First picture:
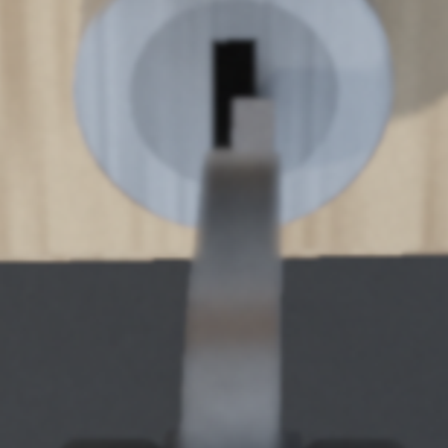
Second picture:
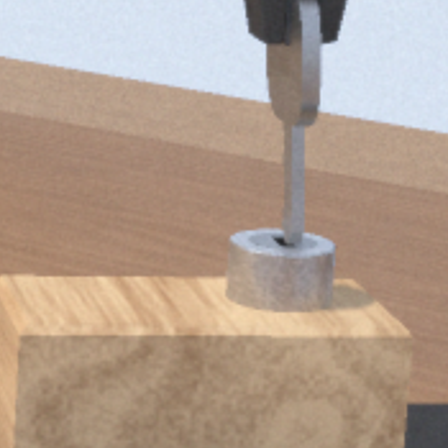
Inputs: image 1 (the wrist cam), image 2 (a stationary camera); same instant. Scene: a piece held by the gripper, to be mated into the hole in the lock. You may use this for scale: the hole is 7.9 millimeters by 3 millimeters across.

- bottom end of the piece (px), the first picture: [255, 131]
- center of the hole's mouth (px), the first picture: [234, 95]
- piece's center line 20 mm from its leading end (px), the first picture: [247, 293]
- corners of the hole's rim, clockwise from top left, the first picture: [210, 38], [258, 38], [257, 149], [211, 150]
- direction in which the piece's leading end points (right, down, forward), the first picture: [0.03, -0.35, 0.94]
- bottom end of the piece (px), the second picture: [292, 243]
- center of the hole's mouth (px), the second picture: [282, 241]
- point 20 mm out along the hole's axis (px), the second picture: [290, 139]
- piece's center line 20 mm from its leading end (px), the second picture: [292, 140]
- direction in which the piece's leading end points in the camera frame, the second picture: [0.02, 0.98, 0.19]
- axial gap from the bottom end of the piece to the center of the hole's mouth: 0.3 mm
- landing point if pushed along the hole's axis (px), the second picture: [292, 244]
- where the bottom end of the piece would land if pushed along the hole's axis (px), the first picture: [255, 129]

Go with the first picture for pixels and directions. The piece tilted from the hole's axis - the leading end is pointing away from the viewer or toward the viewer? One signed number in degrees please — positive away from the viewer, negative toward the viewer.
2

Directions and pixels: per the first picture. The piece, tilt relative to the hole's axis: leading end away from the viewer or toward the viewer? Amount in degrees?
2° away

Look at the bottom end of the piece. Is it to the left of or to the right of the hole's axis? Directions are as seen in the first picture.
right

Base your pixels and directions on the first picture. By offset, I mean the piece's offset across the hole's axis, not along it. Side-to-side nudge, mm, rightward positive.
-1.1 mm

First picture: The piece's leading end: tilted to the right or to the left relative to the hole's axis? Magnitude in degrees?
4° right

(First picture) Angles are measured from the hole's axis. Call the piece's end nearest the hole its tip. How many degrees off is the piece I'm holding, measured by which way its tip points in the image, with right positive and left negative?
4°

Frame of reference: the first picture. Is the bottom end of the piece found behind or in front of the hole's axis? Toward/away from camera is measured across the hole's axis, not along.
behind

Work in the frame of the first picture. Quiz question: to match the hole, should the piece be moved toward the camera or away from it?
Toward it
